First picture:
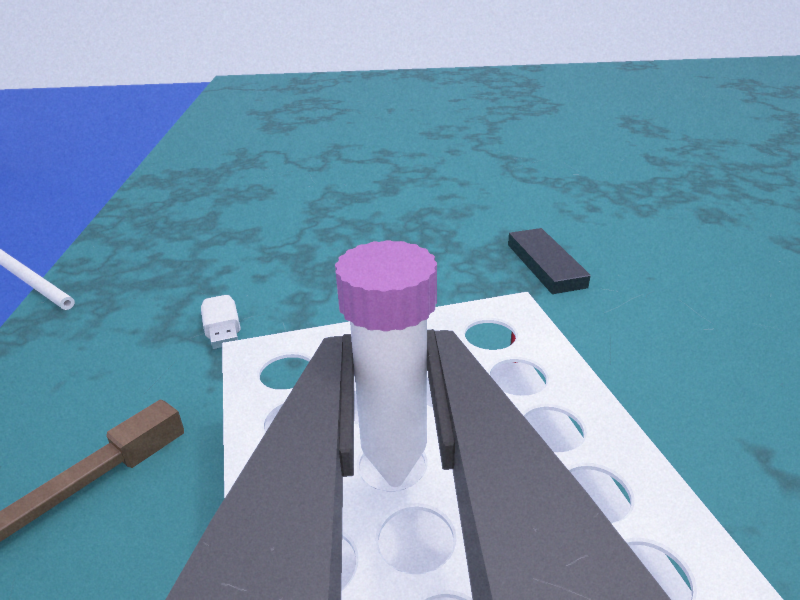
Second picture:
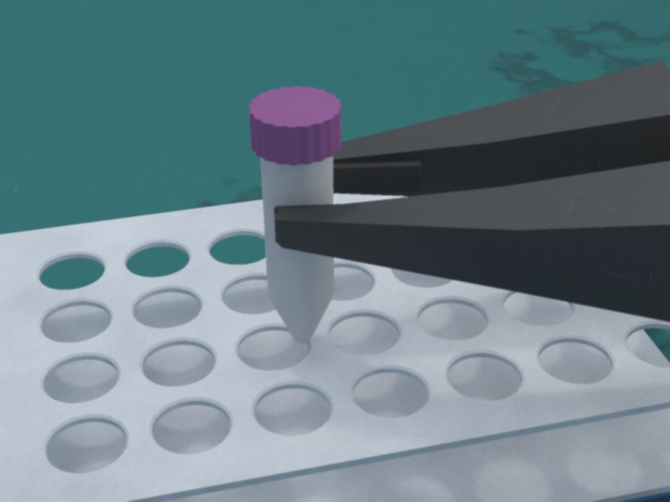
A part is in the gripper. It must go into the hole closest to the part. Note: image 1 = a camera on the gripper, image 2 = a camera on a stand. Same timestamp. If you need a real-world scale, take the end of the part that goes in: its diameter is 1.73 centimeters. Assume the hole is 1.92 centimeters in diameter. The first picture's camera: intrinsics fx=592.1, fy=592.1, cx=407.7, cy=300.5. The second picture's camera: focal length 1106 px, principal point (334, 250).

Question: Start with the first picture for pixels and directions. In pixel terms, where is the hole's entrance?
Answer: (392, 462)

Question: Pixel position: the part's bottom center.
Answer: (395, 480)

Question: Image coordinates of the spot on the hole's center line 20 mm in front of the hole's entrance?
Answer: (389, 411)

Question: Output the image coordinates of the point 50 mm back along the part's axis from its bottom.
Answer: (389, 334)

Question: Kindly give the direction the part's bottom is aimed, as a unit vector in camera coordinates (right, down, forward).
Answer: [0.02, 0.84, 0.55]

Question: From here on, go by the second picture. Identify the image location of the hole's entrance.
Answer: (272, 346)

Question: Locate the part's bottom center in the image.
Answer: (302, 338)

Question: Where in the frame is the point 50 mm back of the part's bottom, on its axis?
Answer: (297, 175)

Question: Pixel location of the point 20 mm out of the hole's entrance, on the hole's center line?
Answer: (269, 284)

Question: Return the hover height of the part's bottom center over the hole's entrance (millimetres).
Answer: 1.6 mm

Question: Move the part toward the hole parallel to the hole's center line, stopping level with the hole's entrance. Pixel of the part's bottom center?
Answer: (302, 343)

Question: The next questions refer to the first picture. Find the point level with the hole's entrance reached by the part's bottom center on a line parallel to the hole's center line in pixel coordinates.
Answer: (395, 484)

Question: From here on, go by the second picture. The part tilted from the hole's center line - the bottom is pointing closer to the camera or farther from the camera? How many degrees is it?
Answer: 0°

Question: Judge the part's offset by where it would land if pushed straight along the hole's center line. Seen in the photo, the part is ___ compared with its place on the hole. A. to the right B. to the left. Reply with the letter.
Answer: A

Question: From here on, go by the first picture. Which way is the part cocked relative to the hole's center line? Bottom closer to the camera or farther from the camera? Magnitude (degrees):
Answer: 0°

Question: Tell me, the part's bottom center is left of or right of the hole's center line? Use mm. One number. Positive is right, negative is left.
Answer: 0.7

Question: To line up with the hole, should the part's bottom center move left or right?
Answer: Left
